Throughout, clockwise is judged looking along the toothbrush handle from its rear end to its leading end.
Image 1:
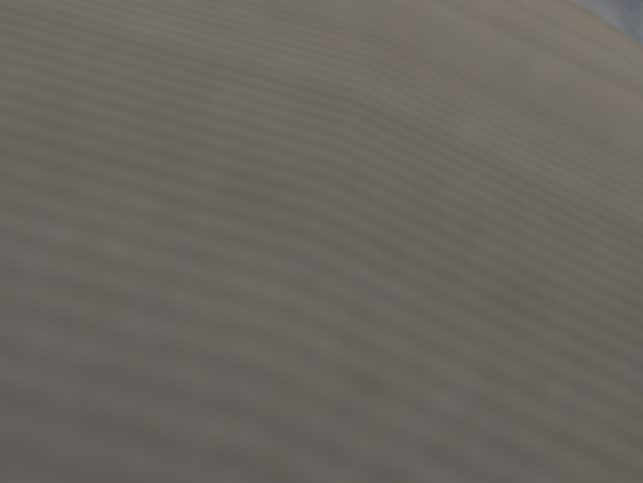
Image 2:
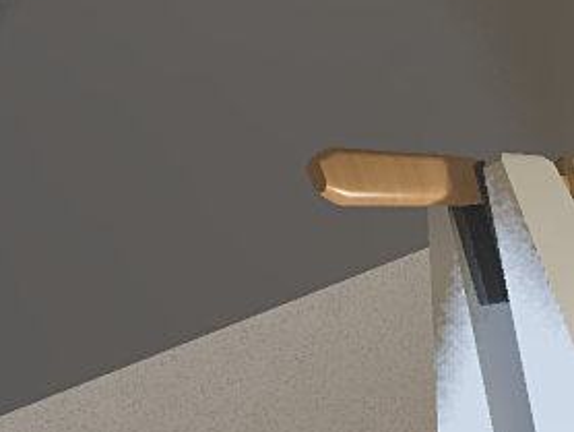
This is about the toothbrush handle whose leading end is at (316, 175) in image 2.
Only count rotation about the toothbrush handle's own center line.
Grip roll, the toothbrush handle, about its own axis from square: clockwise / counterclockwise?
clockwise
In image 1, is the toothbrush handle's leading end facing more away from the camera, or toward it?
away
